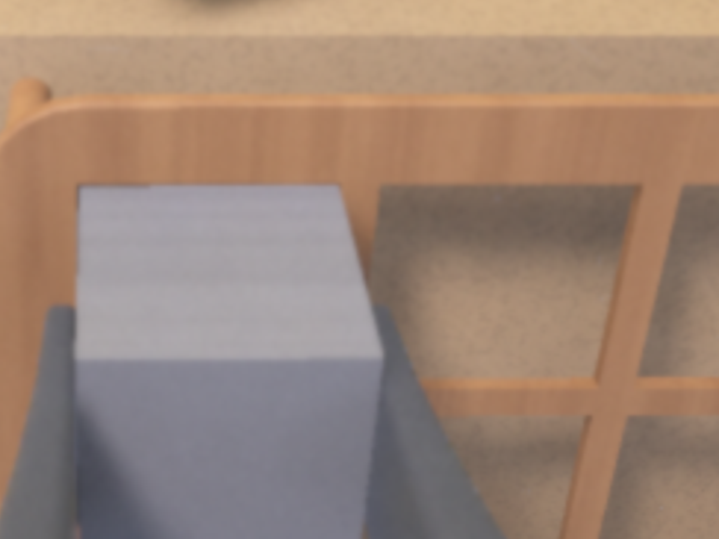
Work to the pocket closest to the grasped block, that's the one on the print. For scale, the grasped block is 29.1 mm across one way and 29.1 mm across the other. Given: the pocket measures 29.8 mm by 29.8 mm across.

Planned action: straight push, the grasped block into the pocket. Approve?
Yes. It's lined up and straight, so slide it straight in.
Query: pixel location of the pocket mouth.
(204, 291)
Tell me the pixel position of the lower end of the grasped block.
(204, 290)
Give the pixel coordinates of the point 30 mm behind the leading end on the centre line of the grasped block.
(223, 470)
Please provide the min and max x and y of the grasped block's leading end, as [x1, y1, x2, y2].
[79, 185, 338, 387]
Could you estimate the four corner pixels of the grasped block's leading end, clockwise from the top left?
(79, 186), (338, 185), (319, 386), (81, 387)
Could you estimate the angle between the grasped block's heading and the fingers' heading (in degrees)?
0°
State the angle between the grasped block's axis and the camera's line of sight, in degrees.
37°
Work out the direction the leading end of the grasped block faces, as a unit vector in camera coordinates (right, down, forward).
[-0.01, -0.51, 0.86]
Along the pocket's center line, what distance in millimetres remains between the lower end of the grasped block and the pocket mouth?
0.1 mm
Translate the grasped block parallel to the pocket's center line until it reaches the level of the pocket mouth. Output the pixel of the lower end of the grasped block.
(204, 290)
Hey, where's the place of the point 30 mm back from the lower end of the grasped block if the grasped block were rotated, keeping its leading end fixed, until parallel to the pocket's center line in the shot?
(223, 470)
